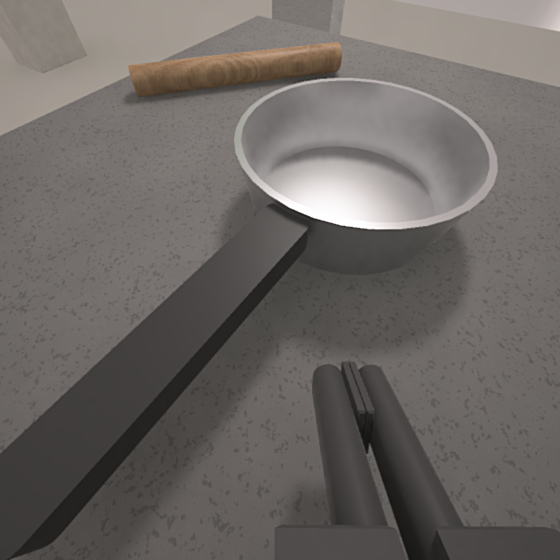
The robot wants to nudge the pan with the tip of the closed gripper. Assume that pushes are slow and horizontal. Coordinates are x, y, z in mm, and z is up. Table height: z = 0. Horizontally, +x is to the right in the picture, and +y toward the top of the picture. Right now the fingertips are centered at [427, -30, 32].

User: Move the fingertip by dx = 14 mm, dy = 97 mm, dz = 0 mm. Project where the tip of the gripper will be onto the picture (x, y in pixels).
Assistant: [350, 183]

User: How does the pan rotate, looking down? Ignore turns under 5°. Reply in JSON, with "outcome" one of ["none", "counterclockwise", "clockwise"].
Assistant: {"outcome": "none"}

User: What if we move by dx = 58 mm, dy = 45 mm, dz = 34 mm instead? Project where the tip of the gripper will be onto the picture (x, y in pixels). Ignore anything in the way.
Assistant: [534, 202]

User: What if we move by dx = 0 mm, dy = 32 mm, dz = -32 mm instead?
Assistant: [324, 328]
